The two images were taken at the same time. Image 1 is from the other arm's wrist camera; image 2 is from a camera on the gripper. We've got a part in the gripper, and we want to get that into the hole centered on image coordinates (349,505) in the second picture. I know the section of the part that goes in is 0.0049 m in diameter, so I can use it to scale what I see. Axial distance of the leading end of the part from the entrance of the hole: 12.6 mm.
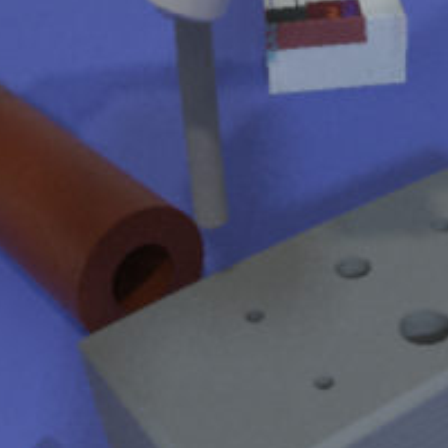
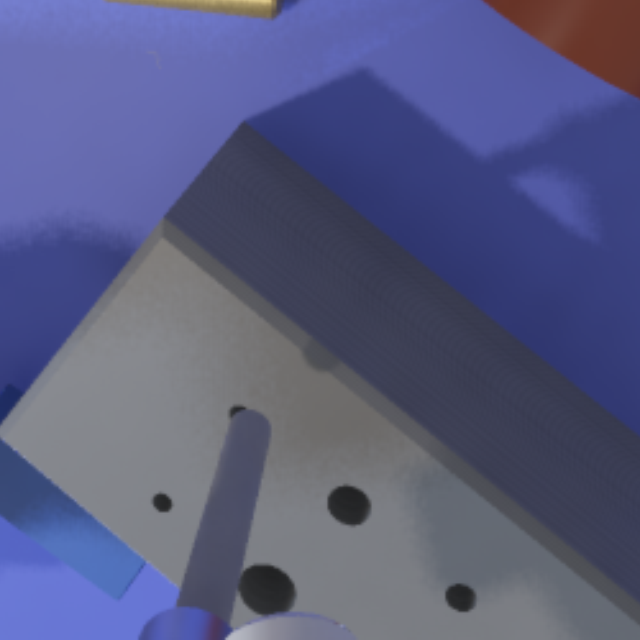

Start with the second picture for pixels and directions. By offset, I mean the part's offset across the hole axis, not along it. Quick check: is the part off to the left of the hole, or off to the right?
It's off to the left.
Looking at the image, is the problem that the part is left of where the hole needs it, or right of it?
It's left of it.
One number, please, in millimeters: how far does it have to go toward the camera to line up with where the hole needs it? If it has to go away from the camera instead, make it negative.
-14.9 mm
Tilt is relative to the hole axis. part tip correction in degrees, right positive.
3.8
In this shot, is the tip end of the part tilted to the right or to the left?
It's tilted to the left.
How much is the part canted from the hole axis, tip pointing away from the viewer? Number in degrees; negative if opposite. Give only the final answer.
1.2
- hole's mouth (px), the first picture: (352, 267)
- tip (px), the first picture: (212, 222)
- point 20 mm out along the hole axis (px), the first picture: (347, 156)
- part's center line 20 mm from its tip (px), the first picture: (198, 95)
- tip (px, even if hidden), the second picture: (251, 425)
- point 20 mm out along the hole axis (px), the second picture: (327, 625)
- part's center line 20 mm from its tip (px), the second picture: (219, 547)
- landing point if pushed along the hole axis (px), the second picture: (272, 369)
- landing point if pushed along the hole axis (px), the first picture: (223, 291)
